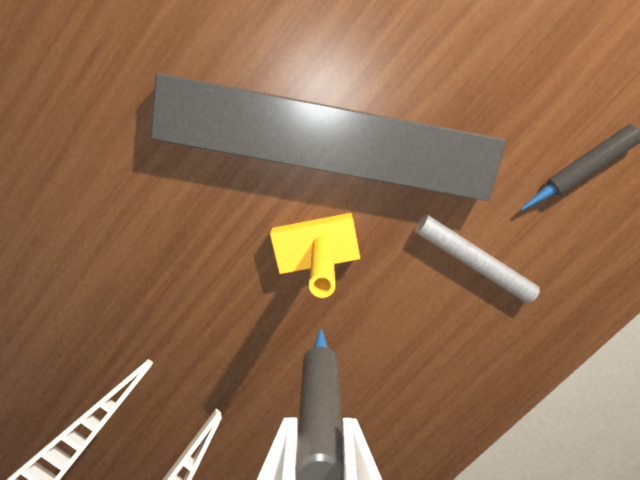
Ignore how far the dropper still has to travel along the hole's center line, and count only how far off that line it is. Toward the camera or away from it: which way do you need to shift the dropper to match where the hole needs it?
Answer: Toward
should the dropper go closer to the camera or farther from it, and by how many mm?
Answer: closer to the camera, 1.3 mm
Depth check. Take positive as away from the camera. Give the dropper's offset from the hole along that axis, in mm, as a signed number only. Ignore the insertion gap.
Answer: +1.3
